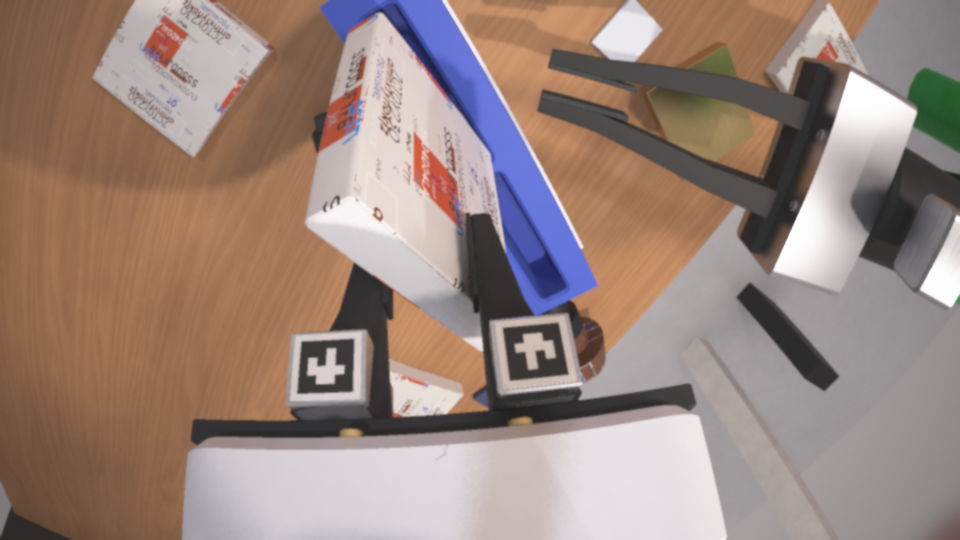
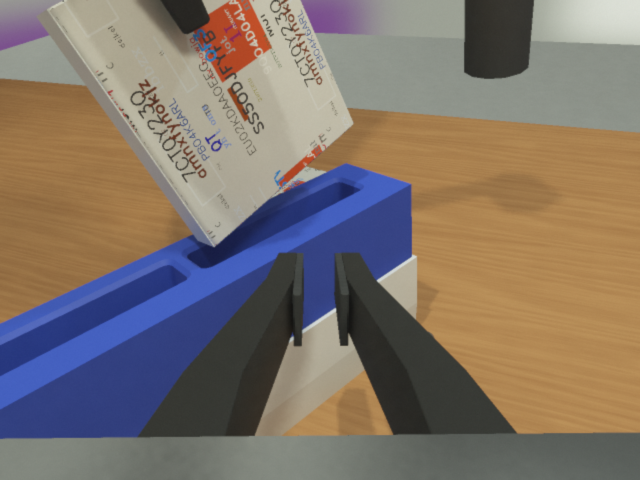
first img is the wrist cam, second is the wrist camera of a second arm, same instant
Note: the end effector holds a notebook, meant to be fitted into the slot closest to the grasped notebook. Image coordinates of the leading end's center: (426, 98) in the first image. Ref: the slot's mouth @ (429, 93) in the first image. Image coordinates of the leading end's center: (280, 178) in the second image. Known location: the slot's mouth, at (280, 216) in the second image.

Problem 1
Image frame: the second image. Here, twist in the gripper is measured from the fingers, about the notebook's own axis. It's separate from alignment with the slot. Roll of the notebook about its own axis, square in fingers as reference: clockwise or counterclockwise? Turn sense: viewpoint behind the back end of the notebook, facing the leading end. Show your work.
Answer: Across its leading end, its midline runs from (206, 243) to (343, 123)
Square in the fingers, that would run from (192, 226) to (368, 130)
So it's rolled about 29° counterclockwise
Answer: Counterclockwise
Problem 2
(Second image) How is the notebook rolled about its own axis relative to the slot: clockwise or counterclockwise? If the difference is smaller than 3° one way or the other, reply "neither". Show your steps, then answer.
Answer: Across its leading end, its midline runs from (206, 243) to (343, 123)
Matched to the slot, that would run from (205, 242) to (345, 123)
So it's rolled about 1° counterclockwise
Answer: neither
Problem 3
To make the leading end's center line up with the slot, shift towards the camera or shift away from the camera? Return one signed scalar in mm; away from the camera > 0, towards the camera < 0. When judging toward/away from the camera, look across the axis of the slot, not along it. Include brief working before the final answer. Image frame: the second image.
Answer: The second image: leading end at (280, 178), slot at (280, 216)
The first image: leading end at (426, 98), slot at (429, 93)
Let g be the gap along the axis, d the offset away from the second image's camera, and s the offset to the right in the second image
s ≈ 2.6 mm
In the second image it looks 15.4 mm out along the axis: 0.88 g + 0.47 d = 15.4
In the first image it looks -1.2 mm across the axis (right is positive): -1.0 d + 0.07 s = -1.2
Solving: g = 16.8 mm, d = 1.4 mm
Answer: -1.4
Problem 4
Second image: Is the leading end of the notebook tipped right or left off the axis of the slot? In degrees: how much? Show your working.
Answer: Leading end at (280, 178)
50 mm back along its center line: (217, 64)
If it were straight, that would be at (260, 50)
The difference has a component of 45.1 px left
At about 2.82 px/mm, that's 45.1 / 2.82 = 16.0 mm
Its back end leans asin(16.0 / 50) = 19° that way, so its leading end points right
Answer: Right, 19°
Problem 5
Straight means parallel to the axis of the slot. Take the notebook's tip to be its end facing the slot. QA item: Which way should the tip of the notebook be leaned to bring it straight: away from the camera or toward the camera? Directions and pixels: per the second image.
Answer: The tip should be leaned 2° toward the camera.
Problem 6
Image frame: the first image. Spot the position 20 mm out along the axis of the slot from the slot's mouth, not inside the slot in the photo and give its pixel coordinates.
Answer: (429, 107)
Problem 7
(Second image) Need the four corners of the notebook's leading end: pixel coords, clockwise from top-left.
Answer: (197, 239), (333, 123), (354, 123), (215, 246)
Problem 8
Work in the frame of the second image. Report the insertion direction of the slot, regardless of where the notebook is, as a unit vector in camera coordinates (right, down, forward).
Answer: [0.10, 0.85, 0.51]
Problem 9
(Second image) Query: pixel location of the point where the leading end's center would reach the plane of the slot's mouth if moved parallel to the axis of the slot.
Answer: (286, 214)
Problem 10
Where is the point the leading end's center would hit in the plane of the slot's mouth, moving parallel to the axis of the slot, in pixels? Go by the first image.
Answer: (426, 87)
